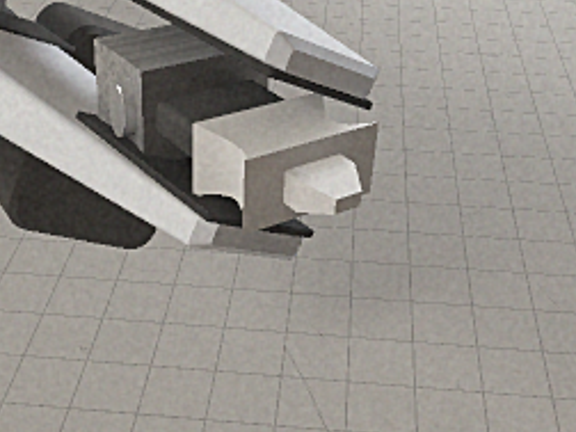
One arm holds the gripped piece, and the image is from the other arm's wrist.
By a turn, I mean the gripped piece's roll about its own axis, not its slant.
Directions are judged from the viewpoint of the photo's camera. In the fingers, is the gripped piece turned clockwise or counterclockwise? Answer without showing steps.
counterclockwise
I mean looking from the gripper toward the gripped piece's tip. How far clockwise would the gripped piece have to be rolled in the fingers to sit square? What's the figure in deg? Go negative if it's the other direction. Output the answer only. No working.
-25.9
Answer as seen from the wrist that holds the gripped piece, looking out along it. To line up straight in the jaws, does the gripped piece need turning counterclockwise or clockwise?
counterclockwise
